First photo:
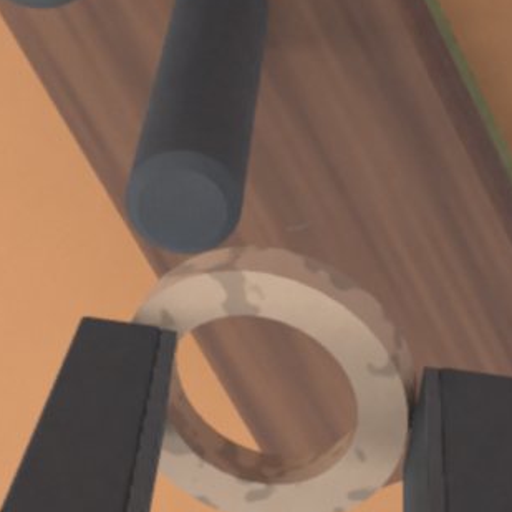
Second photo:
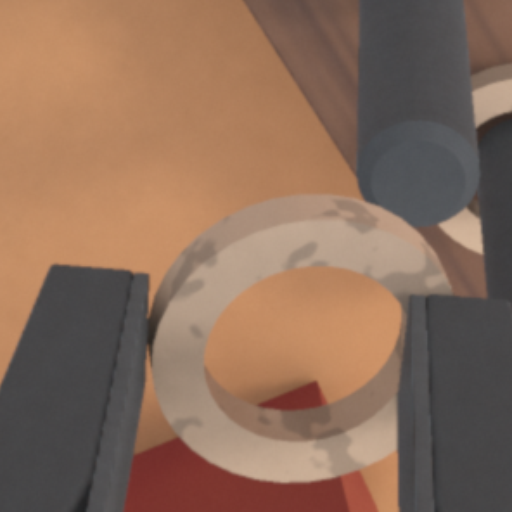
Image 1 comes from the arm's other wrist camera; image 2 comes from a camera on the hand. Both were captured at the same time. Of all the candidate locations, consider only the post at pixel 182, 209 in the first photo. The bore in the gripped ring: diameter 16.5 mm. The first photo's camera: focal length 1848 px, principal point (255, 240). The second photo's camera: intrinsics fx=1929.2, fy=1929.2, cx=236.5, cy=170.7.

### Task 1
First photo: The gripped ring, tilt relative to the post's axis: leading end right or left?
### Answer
right
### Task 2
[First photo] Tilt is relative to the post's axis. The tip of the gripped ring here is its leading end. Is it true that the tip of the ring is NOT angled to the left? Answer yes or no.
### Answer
yes
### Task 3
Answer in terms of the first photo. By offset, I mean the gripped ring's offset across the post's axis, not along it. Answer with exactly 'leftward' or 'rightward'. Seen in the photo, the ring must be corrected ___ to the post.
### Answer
leftward
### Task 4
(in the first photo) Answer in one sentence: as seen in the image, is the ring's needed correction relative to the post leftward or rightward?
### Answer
Its needed correction is leftward.
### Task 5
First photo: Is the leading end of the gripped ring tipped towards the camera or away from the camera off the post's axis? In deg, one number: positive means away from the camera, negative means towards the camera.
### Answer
-2
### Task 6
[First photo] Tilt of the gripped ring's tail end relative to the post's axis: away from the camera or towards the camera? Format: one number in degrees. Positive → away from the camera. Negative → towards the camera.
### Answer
2
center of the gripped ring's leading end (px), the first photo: (271, 373)
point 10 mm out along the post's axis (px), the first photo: (171, 263)
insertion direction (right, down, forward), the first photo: [0.06, -0.50, 0.87]
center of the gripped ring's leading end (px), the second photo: (300, 326)
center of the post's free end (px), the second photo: (418, 181)
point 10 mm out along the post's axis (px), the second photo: (420, 239)
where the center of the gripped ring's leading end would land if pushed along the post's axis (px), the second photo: (309, 171)
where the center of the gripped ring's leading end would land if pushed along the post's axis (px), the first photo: (285, 226)
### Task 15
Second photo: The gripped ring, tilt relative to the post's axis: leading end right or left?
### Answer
left
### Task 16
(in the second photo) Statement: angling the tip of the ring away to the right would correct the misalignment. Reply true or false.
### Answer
true
